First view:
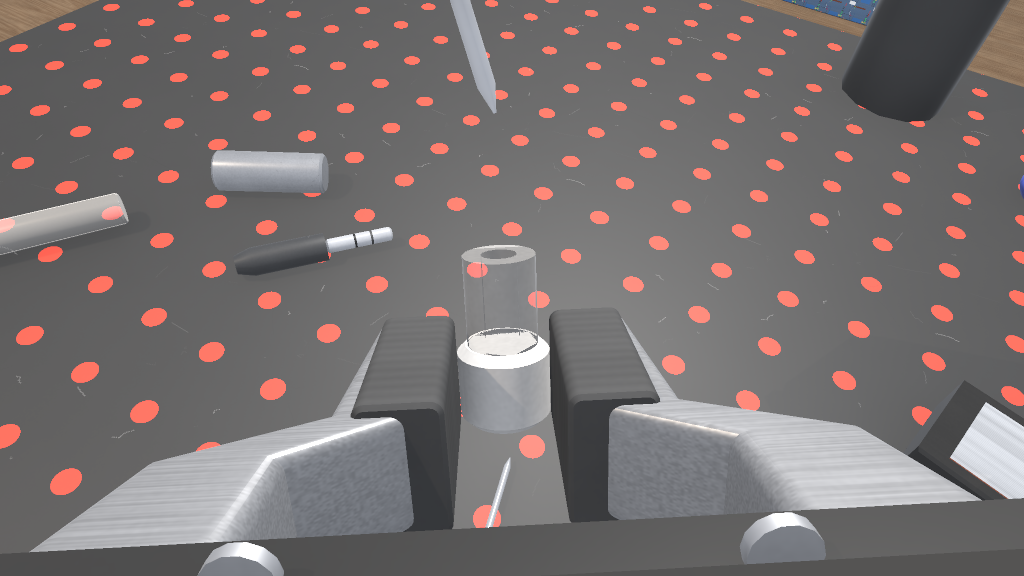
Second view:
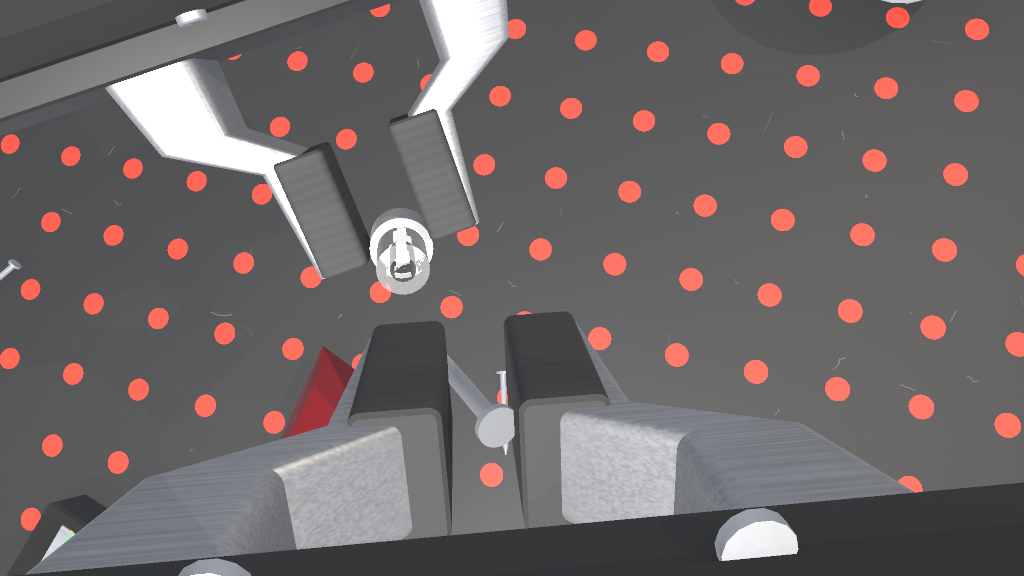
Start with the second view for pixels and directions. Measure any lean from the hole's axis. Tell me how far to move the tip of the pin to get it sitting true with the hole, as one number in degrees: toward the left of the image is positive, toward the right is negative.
-16°
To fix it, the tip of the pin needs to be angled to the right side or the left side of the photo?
It needs to be angled to the right side.
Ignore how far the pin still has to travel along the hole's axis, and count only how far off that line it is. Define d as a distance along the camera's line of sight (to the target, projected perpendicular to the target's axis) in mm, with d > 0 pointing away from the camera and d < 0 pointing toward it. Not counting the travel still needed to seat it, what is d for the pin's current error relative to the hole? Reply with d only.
3.8
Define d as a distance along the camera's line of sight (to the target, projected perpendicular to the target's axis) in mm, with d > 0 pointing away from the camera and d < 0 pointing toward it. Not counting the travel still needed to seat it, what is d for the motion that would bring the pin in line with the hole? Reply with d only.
-3.8
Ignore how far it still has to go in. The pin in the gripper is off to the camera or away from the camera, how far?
Away from the camera, 3.8 mm.
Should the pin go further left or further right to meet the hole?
left
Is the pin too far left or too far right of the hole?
right
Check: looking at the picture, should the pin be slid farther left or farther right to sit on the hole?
Farther left
